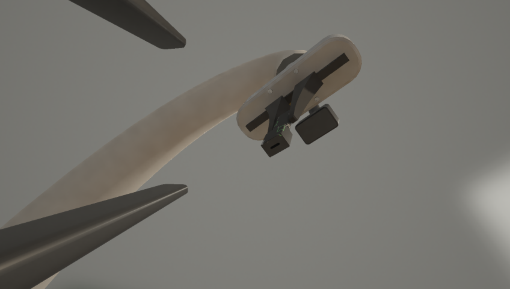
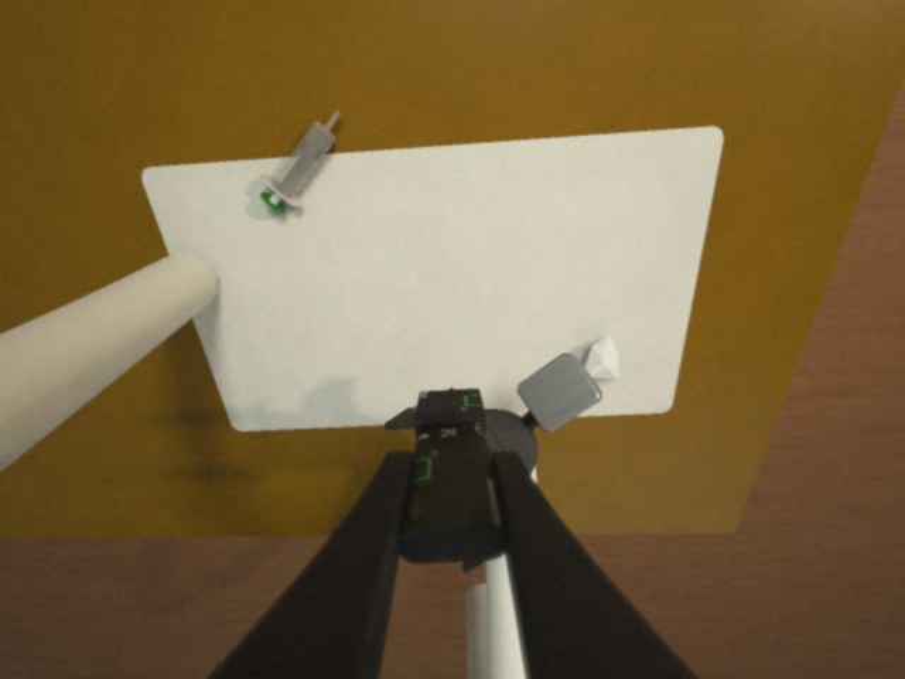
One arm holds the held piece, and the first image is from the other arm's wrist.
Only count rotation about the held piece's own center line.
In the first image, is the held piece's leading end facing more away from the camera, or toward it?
toward

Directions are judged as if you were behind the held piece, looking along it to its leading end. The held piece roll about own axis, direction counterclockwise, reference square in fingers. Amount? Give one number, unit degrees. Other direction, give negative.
3.1

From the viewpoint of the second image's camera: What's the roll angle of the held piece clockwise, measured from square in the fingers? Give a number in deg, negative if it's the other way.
-3.1
